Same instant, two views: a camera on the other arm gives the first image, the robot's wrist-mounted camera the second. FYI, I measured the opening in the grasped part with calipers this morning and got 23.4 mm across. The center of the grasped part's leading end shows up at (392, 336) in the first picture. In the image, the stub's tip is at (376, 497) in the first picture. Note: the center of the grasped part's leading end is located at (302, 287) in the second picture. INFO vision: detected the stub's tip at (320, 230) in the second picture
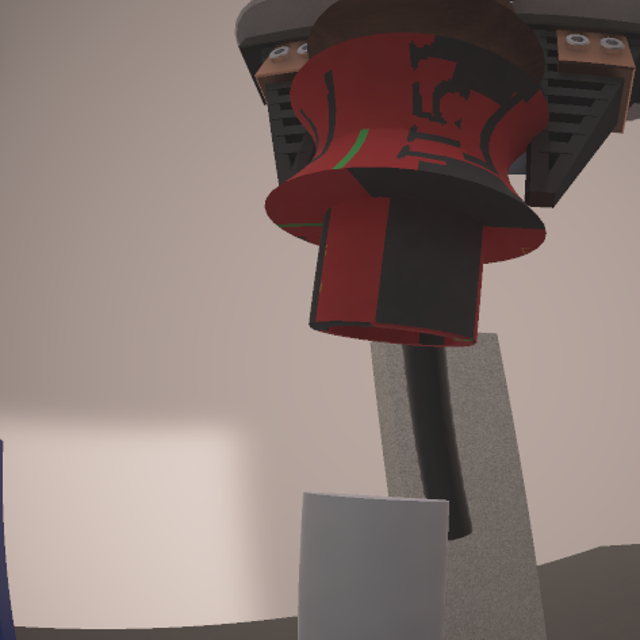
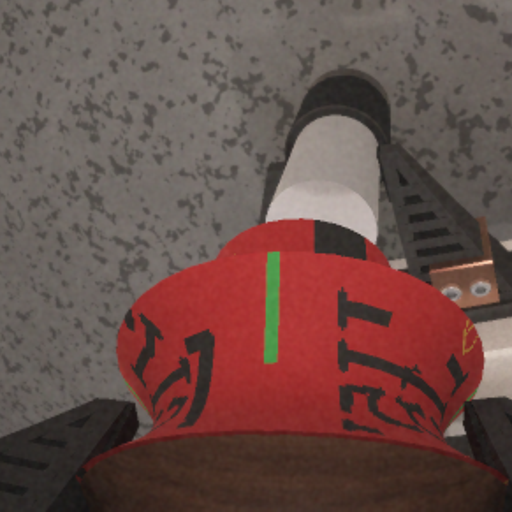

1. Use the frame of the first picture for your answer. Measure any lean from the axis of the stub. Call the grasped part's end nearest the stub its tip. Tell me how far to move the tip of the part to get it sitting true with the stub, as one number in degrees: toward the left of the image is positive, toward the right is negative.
-2°

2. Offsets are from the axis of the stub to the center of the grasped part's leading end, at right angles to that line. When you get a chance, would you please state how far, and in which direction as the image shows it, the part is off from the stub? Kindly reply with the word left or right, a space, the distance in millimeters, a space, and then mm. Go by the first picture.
right 1.1 mm

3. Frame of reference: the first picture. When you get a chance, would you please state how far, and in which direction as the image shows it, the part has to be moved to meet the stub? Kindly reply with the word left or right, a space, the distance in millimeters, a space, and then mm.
left 1.1 mm

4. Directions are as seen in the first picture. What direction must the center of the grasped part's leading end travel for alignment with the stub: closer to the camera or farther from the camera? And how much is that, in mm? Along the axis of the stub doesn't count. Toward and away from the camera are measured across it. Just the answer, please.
Closer, 4.3 mm

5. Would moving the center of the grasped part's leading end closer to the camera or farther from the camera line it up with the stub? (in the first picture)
Closer

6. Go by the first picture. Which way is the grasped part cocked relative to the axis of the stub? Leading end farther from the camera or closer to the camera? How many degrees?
Farther, 12 degrees

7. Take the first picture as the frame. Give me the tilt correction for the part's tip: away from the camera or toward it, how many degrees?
Toward the camera, 12°
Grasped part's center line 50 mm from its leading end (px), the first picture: (421, 93)
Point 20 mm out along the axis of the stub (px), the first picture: (383, 373)
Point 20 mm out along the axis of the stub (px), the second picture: (309, 283)
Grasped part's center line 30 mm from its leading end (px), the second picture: (298, 442)
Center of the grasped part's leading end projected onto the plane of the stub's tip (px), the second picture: (319, 211)
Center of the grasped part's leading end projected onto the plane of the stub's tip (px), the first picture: (382, 497)

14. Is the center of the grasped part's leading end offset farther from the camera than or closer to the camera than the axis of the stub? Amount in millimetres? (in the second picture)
Closer, 4.3 mm

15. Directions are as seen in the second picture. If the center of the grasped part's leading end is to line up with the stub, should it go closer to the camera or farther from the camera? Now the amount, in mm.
Farther, 4.3 mm
